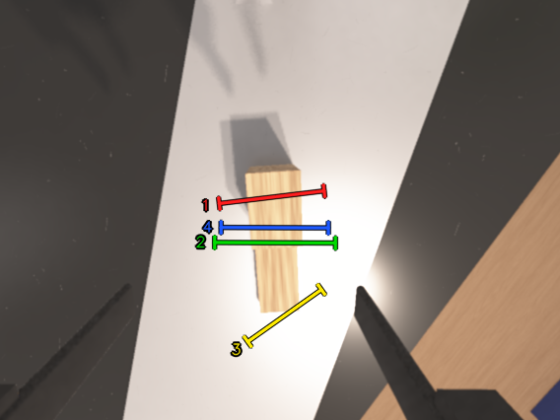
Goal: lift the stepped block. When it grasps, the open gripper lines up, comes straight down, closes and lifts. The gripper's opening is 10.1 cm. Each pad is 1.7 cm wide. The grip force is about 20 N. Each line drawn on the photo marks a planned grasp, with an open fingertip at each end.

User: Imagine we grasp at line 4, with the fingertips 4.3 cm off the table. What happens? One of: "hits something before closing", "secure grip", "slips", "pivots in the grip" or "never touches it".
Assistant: secure grip
